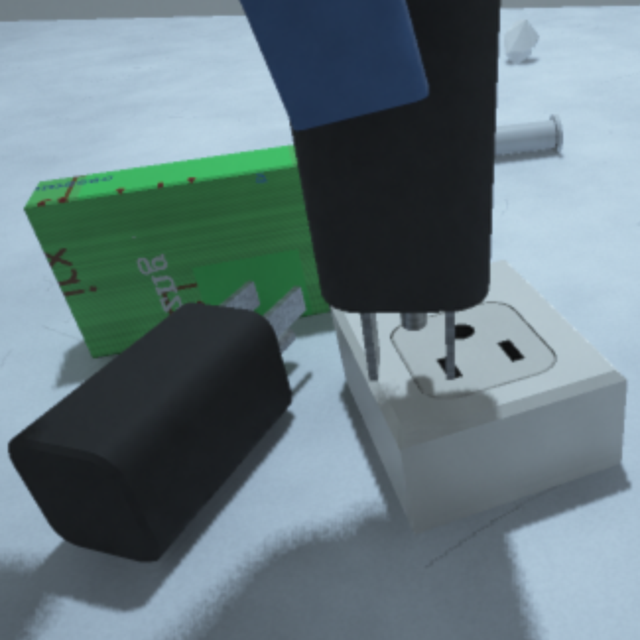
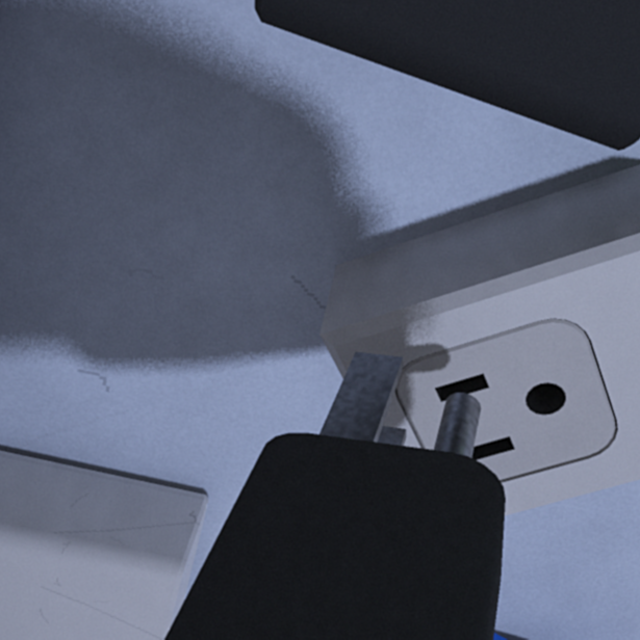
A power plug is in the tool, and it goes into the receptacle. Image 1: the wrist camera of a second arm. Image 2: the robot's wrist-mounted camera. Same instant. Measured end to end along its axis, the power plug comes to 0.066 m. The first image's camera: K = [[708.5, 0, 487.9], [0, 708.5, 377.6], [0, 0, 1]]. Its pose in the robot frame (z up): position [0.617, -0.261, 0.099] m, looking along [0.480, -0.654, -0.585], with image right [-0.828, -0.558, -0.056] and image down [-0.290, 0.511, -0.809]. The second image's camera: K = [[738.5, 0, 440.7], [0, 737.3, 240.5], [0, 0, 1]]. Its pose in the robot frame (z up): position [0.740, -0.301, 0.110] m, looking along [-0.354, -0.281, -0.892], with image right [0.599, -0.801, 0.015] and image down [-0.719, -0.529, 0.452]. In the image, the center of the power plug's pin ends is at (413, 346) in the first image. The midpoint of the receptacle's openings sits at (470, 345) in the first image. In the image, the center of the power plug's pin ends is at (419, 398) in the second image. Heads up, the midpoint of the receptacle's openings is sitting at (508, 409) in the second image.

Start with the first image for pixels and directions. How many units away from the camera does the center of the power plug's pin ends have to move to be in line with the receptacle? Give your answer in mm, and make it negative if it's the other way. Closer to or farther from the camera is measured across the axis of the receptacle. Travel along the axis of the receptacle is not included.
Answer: +12.4

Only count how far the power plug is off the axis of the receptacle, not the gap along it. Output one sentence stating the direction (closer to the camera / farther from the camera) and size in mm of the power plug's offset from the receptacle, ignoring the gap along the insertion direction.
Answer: The power plug is 12.4 mm closer to the camera.

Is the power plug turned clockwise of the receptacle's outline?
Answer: Yes.

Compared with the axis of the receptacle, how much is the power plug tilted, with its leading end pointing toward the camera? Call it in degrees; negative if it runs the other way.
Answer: -12

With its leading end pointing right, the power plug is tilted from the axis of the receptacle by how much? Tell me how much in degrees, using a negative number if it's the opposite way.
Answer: -4

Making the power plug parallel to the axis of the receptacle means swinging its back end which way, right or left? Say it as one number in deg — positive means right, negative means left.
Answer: -4
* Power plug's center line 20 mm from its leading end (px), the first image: (407, 253)
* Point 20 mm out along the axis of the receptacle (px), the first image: (462, 253)
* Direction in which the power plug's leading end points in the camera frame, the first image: [-0.03, 0.68, 0.73]
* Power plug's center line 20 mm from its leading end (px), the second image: (382, 523)
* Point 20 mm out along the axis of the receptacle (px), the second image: (523, 514)
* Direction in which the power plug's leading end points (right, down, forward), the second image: [0.18, -0.51, 0.84]
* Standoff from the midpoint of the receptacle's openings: 9.1 mm
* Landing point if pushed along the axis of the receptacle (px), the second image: (420, 357)
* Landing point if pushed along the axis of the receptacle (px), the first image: (419, 388)

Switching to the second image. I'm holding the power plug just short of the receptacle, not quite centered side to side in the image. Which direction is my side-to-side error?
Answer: Leftward.

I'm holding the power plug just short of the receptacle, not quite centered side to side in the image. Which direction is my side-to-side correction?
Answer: Rightward.

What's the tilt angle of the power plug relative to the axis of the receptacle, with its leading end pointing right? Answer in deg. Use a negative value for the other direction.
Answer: +12
